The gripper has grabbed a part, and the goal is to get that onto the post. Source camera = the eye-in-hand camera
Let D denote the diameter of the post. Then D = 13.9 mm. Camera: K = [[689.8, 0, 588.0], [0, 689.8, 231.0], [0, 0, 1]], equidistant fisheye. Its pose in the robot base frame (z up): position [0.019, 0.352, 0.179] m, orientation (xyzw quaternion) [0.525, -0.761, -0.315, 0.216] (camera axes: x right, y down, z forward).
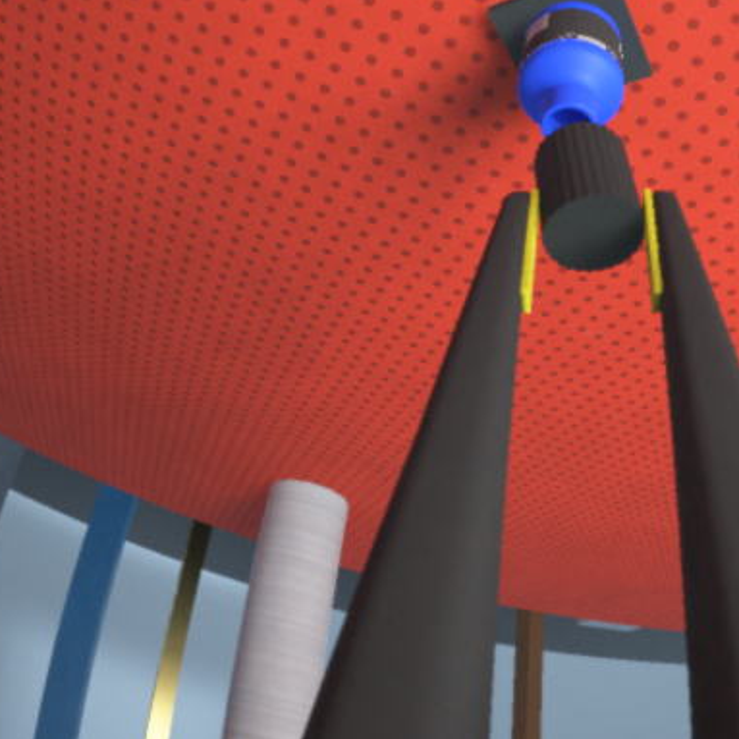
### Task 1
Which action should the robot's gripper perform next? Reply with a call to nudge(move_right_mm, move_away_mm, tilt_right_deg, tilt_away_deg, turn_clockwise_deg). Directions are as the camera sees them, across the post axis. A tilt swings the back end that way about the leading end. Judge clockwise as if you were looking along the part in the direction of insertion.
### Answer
nudge(-2.7, 4.6, -7, 2, 0)
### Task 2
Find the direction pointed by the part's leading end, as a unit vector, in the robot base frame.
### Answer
[0.01, 0.13, -0.99]
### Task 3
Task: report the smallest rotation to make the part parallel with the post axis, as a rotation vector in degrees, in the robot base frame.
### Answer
[-8, 1, 0]
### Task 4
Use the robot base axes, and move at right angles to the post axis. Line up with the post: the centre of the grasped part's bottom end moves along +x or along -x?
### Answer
-x
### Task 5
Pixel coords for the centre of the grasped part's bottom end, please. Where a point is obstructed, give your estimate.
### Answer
(580, 160)
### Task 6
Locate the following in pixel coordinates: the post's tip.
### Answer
(569, 127)
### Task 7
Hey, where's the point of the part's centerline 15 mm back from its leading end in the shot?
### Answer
(588, 205)
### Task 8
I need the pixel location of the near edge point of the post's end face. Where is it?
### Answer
(569, 103)
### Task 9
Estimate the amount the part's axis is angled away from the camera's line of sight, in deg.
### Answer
38
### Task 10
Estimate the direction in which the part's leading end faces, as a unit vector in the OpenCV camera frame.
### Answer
[-0.13, -0.68, 0.73]
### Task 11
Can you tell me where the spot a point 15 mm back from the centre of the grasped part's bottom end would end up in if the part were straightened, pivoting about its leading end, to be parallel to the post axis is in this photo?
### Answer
(579, 207)
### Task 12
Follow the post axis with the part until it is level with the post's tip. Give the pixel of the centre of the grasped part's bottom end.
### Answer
(580, 111)
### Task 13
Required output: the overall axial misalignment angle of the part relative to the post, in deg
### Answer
8
